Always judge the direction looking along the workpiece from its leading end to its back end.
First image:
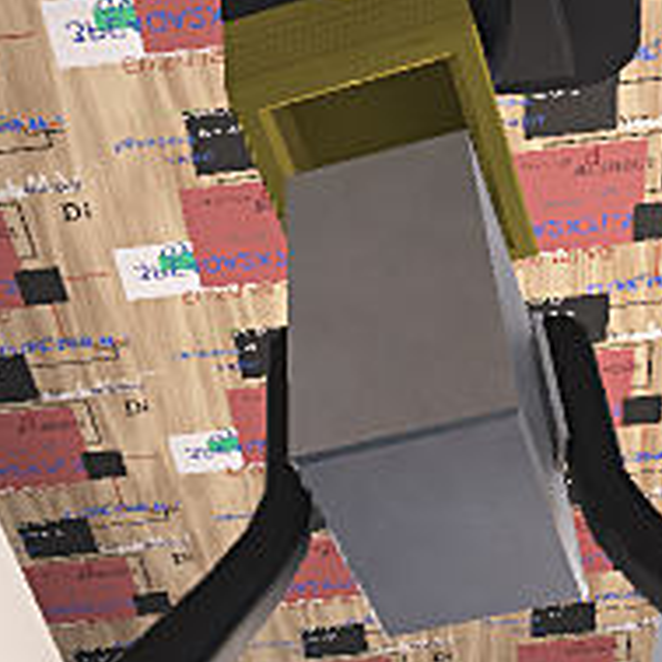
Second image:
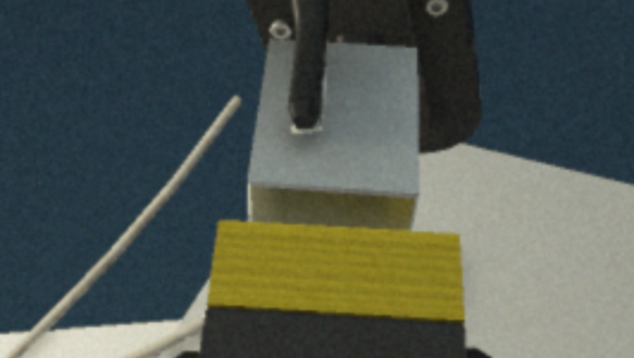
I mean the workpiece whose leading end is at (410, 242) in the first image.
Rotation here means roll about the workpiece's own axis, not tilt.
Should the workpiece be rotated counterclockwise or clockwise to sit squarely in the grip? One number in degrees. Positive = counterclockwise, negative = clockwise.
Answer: 16

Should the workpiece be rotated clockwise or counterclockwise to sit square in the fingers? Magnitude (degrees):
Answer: Counterclockwise, 16°
